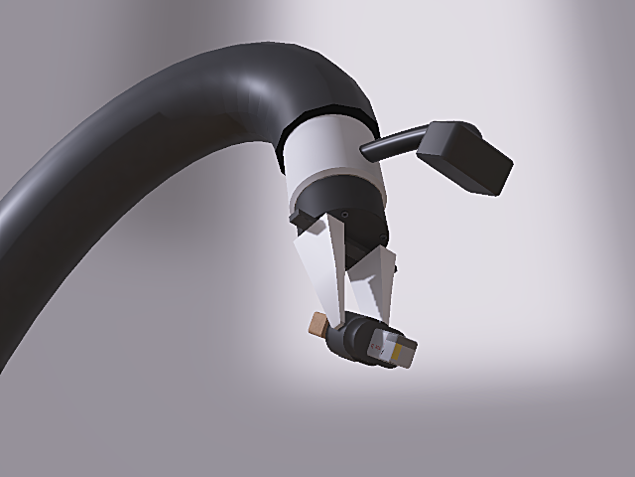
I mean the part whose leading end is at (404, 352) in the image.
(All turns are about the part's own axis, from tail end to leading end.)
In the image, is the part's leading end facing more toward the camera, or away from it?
Toward
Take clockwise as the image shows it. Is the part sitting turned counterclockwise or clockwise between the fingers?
Counterclockwise
